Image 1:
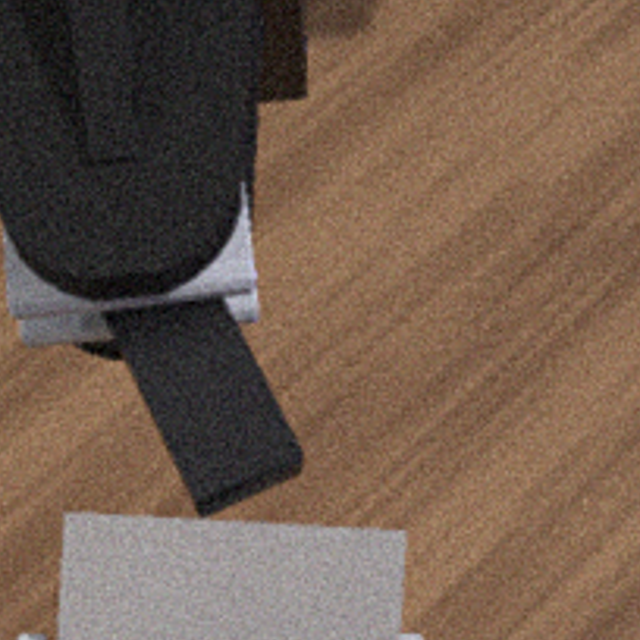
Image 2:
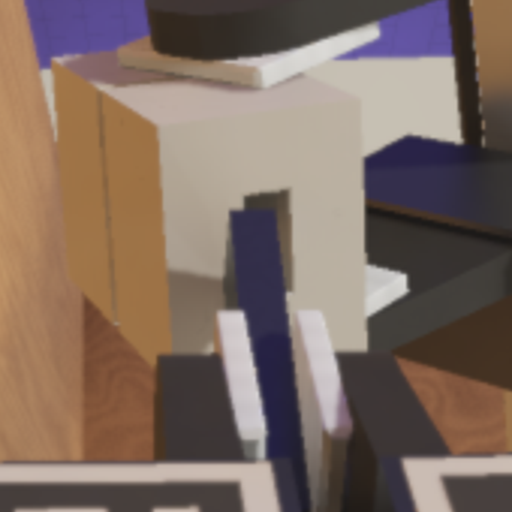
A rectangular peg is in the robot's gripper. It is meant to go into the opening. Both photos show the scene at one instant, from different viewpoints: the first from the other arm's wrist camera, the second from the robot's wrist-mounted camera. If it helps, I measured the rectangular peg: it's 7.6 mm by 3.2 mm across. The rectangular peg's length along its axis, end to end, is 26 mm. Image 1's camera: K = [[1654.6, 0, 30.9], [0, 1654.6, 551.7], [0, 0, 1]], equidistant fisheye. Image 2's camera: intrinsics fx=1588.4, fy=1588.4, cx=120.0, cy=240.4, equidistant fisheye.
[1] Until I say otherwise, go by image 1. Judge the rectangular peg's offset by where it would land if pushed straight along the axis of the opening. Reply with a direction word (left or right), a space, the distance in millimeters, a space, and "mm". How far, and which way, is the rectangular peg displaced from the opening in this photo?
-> right 1.1 mm

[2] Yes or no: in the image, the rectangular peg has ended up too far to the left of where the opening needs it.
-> No

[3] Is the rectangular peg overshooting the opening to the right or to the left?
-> right

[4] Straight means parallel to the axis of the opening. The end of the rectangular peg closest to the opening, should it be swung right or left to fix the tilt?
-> It should be swung left.

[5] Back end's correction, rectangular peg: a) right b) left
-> a

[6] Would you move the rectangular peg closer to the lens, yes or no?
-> Yes

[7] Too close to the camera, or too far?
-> Too far.

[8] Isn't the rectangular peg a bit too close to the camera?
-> No

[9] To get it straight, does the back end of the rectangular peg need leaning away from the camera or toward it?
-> Toward the camera

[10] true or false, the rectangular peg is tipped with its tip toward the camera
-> true

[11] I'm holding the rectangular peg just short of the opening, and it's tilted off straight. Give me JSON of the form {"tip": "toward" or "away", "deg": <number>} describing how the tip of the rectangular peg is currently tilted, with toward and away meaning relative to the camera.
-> {"tip": "toward", "deg": 18}
